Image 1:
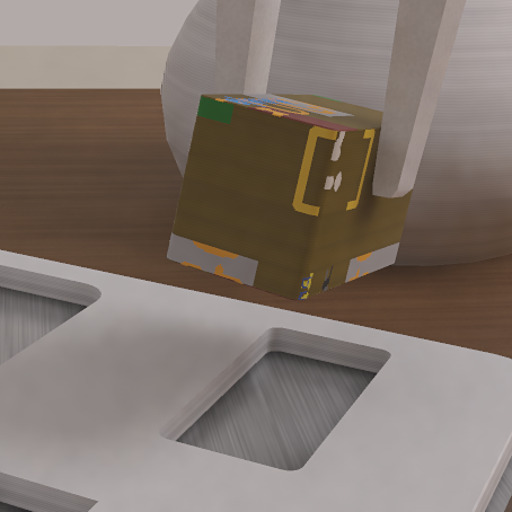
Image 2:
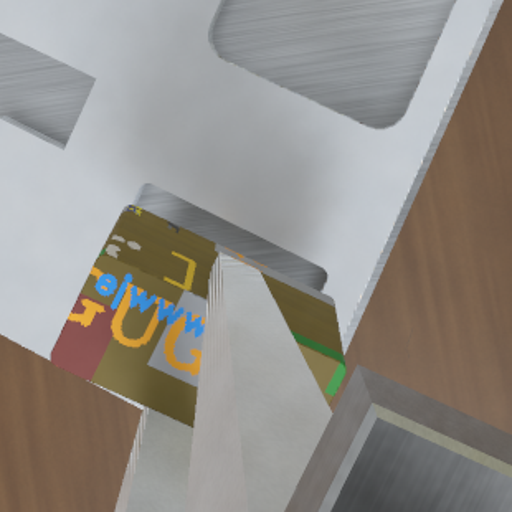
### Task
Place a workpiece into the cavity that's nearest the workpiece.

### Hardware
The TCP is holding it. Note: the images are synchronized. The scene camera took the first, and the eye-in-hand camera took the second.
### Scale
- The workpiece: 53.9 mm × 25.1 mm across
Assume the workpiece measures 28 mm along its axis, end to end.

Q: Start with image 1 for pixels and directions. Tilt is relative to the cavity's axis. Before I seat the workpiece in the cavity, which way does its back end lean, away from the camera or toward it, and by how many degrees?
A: Away from the camera, by 8 degrees.

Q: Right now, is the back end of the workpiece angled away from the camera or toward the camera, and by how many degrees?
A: Away from the camera, 8 degrees

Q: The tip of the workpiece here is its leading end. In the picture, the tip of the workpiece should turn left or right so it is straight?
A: right

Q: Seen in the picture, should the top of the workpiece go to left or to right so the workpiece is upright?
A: left

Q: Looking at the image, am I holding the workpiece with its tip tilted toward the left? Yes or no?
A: Yes

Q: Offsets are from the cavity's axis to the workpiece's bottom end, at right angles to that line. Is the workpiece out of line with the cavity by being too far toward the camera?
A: No

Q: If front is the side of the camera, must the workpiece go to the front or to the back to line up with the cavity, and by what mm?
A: To the front, 3.5 mm.

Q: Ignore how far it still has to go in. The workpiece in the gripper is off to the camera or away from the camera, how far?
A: Away from the camera, 3.5 mm.
